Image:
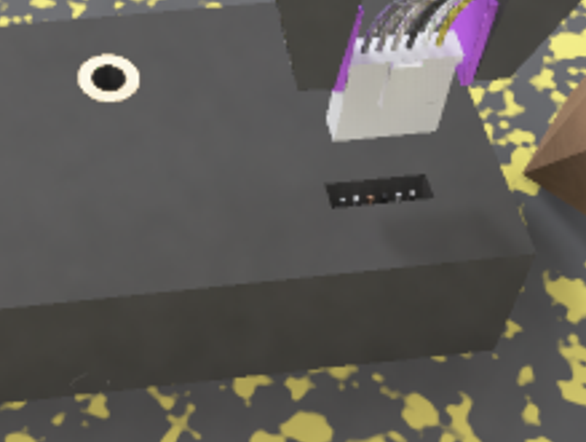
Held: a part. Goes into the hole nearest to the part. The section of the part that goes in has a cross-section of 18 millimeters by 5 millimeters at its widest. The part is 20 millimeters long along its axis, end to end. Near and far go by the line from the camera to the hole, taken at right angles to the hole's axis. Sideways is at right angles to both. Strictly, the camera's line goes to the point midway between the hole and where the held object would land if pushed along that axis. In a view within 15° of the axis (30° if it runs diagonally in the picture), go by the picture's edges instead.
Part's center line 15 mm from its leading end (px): (395, 68)
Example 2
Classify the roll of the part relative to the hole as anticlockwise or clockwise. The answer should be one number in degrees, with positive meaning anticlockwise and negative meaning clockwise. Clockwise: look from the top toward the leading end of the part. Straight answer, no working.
0.0
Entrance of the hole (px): (379, 191)
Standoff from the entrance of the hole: 10 mm
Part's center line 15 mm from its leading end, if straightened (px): (396, 69)
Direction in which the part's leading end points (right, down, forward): [0.00, 0.68, 0.73]
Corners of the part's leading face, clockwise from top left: (326, 120), (427, 110), (435, 132), (333, 142)
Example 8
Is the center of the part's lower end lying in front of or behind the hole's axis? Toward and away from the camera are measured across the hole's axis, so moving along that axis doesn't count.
Behind
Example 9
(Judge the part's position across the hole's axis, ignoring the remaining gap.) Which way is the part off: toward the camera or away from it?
Away from the camera, 6 mm.
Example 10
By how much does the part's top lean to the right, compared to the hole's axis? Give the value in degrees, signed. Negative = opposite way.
-0.5
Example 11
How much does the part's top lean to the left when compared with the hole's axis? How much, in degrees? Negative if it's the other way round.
0.5
